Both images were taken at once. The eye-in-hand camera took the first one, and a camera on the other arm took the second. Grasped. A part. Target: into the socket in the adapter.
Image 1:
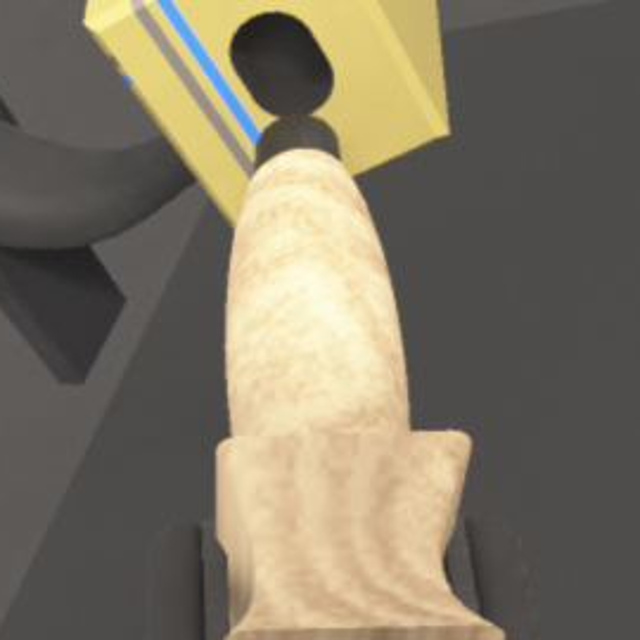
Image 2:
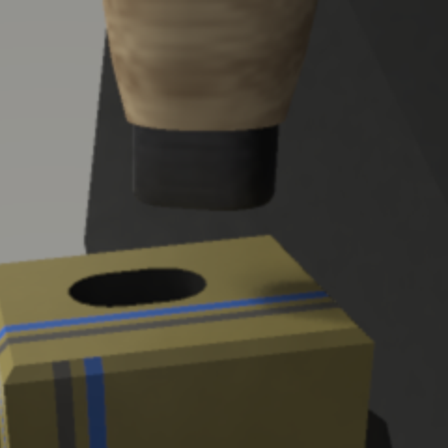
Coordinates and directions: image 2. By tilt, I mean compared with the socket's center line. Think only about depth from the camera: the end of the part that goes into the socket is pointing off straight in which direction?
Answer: Toward the camera

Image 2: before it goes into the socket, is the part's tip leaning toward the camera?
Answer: yes

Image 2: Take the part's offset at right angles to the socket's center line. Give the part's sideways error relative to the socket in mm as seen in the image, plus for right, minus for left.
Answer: +5.7 mm

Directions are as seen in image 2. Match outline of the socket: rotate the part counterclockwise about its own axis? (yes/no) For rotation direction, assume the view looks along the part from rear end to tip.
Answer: yes

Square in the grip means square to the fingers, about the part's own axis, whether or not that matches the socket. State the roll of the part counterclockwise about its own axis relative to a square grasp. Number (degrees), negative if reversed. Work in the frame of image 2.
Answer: 0
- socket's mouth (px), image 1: (282, 66)
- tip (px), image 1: (295, 163)
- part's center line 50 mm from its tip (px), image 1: (332, 571)
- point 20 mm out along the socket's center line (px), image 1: (280, 196)
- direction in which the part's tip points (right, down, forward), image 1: [0.00, -0.81, 0.58]
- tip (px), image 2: (202, 197)
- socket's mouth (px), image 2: (137, 286)
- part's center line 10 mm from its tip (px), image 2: (206, 72)
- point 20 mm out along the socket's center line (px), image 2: (131, 49)
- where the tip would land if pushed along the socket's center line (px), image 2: (202, 285)
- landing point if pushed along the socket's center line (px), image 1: (296, 115)

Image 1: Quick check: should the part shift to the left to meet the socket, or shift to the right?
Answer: It should shift to the left.

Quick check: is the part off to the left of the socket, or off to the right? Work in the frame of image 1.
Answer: It's off to the right.
